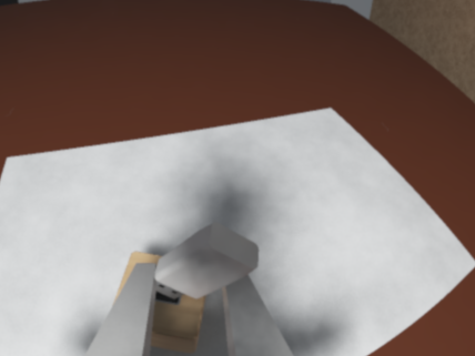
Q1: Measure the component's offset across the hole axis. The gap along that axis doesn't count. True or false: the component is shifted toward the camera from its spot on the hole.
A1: True
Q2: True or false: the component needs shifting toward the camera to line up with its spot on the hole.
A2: False
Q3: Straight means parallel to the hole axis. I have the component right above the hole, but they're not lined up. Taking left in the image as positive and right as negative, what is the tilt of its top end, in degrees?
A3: -31°
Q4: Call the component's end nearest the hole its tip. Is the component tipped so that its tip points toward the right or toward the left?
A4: Its tip points toward the left.
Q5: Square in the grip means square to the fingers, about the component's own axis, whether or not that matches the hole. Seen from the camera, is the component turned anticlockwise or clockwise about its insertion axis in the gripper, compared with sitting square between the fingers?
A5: Clockwise
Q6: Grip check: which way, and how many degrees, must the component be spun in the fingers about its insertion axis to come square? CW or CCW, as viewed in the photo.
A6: CCW 13°
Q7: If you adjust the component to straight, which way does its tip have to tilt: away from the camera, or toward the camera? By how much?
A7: Toward the camera, 12 degrees
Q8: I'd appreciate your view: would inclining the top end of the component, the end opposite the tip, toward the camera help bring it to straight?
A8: No
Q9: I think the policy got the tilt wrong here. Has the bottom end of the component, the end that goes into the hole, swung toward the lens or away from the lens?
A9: away
